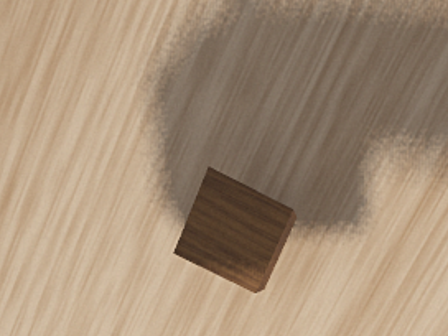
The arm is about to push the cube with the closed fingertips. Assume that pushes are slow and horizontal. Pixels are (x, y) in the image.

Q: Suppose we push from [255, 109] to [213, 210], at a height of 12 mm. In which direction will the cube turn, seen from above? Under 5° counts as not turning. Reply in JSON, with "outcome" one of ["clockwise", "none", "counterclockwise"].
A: {"outcome": "counterclockwise"}
